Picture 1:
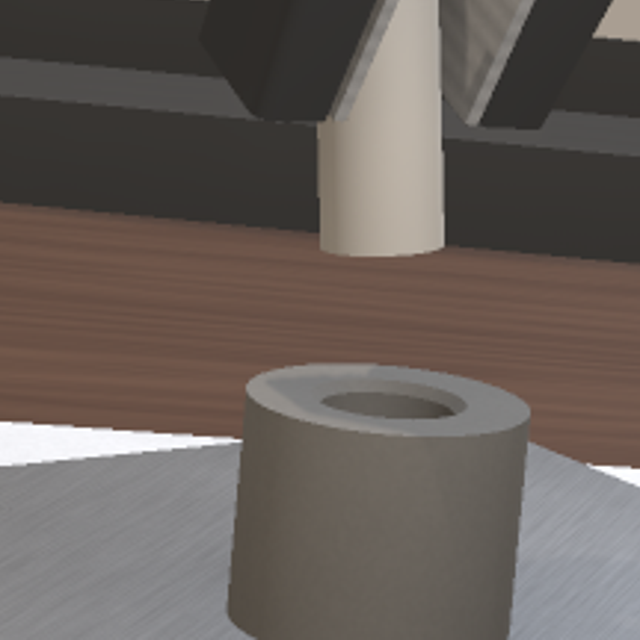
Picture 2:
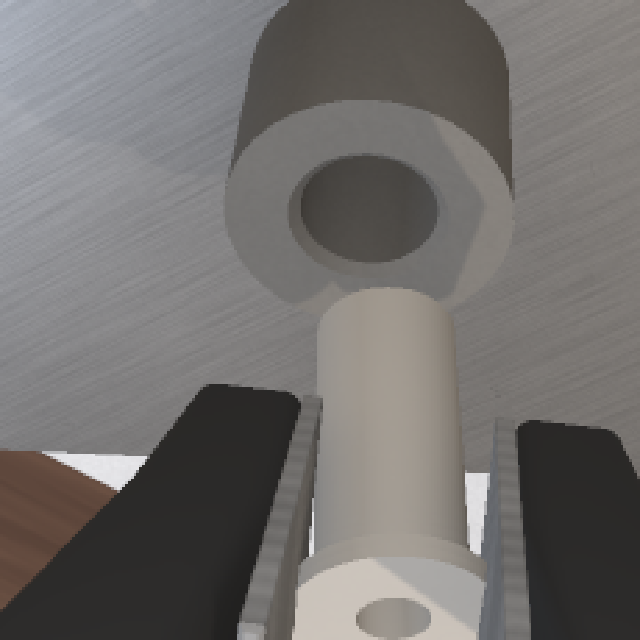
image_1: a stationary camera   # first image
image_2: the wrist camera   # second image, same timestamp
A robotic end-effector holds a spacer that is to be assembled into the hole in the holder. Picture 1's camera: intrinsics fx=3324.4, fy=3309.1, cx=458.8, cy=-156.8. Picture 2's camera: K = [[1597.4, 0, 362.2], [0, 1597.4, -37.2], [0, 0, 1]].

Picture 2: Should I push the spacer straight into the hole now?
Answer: Not yet. Swing the spacer's rear end 4° left and 6° toward the camera, pivoting on its tip. Move the spacer 3 mm left. Then push it straight in.
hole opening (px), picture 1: [388, 398]
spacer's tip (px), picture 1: [382, 246]
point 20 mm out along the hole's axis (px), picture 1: [405, 212]
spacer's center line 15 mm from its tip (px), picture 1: [378, 103]
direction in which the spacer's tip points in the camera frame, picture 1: [0.02, 1.00, 0.04]
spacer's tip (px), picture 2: [386, 333]
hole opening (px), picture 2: [368, 217]
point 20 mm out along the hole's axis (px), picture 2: [356, 359]
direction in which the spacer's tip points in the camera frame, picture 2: [-0.01, -0.60, 0.80]
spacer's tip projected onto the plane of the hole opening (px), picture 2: [393, 219]
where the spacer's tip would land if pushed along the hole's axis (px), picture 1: [368, 400]
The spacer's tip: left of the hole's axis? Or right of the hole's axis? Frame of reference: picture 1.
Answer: left
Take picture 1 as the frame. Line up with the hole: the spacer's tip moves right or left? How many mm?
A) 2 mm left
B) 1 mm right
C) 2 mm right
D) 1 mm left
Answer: C
